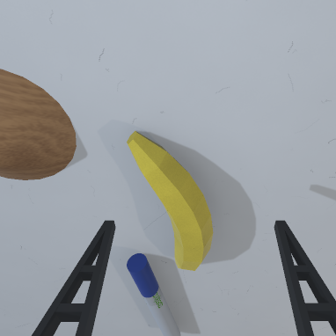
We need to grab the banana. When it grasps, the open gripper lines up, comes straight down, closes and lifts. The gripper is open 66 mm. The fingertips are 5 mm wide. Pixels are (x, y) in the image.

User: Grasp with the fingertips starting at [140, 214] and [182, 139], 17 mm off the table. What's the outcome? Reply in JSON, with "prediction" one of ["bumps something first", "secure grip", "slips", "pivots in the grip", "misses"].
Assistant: {"prediction": "slips"}
